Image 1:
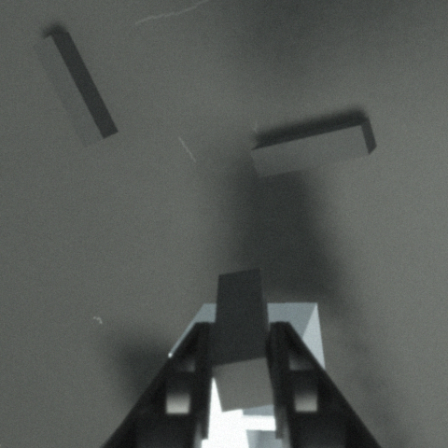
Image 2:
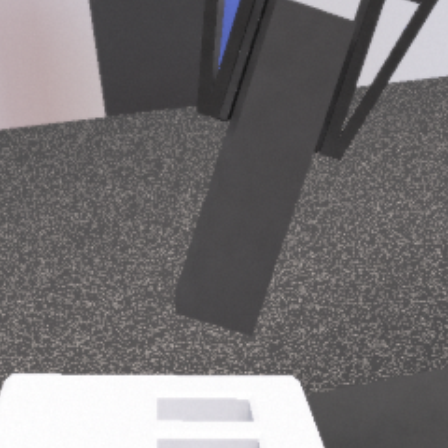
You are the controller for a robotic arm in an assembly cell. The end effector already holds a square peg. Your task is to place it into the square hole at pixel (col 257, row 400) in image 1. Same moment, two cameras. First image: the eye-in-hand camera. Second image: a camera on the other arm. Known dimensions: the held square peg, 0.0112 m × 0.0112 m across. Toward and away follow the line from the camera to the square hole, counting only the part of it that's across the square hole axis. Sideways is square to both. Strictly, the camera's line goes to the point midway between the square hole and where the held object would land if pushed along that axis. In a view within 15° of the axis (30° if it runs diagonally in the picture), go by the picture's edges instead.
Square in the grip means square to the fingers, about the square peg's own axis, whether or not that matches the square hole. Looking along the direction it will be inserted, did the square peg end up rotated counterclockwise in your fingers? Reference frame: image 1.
Yes
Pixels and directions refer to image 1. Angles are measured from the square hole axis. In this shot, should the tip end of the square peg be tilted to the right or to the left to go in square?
It should be tilted to the right.
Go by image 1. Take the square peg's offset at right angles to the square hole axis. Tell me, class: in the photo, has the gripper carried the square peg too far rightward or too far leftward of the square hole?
It has carried it too far leftward.
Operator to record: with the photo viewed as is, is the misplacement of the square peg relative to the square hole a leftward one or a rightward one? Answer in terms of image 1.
Leftward
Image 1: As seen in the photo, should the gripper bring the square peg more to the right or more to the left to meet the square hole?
It should bring it more to the right.
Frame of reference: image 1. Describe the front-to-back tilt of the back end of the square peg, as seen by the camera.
Leaning toward the camera
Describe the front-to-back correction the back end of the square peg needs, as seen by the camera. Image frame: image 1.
Leaning away from the camera
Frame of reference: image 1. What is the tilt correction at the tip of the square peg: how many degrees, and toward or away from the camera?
8.9° toward the camera
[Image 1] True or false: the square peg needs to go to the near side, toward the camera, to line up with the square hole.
False
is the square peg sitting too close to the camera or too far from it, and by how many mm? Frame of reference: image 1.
too close to the camera, 32.5 mm
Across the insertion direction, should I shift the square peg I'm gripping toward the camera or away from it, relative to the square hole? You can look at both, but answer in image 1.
I should shift it away from the camera.
